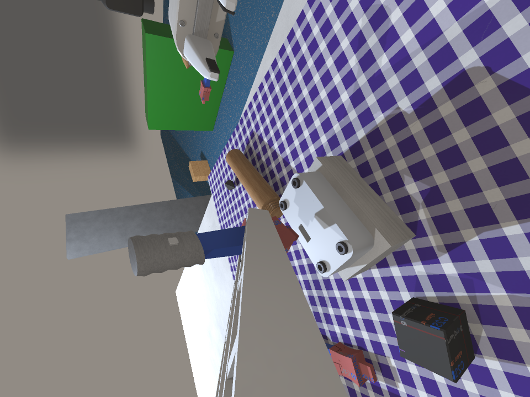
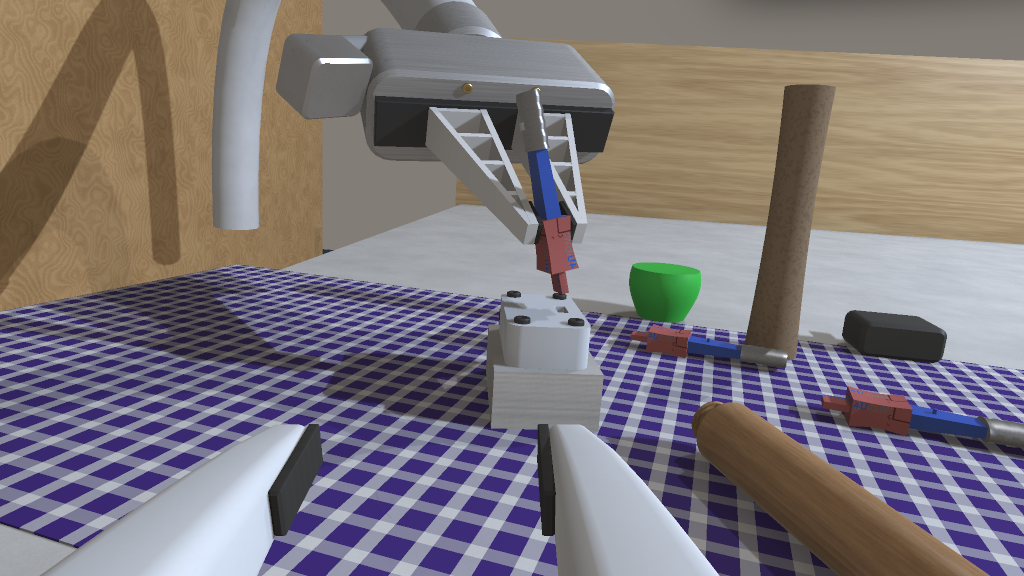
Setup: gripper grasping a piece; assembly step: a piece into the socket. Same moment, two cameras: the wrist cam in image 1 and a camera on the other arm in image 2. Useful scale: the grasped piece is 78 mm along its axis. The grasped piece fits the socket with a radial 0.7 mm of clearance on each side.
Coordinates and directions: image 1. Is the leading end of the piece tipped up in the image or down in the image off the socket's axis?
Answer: down

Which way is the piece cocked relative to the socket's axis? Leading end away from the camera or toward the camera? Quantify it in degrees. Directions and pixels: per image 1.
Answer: away, 13°

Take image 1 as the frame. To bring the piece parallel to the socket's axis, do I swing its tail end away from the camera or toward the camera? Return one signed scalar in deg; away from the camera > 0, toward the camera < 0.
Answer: +13

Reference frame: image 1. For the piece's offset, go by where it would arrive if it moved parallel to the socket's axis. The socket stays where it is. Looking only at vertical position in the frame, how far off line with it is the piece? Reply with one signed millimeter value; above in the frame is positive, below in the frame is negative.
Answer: +1.8 mm

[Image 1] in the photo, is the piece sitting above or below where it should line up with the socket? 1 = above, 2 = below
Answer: 1

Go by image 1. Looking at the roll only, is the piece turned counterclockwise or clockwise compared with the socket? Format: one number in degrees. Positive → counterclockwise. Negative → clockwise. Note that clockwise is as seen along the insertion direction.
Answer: +14

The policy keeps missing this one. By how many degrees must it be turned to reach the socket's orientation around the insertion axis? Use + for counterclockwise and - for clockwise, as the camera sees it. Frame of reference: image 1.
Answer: -14°
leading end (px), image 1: (293, 232)
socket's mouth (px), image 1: (304, 233)
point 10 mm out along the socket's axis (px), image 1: (290, 237)
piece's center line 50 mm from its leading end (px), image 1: (211, 244)
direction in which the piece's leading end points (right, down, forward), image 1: [0.74, 0.01, 0.67]
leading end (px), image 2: (561, 291)
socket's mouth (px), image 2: (561, 309)
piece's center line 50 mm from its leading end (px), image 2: (540, 167)
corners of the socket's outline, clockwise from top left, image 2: (554, 306), (564, 306), (568, 312), (557, 312)
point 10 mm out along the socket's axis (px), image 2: (563, 285)
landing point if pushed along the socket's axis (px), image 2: (559, 310)
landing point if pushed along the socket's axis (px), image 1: (303, 229)

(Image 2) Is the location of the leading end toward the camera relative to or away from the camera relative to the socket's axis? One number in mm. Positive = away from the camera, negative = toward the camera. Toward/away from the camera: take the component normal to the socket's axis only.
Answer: -1.7

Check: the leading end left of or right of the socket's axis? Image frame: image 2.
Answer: left

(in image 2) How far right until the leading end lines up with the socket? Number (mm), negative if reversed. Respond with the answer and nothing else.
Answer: +0.6
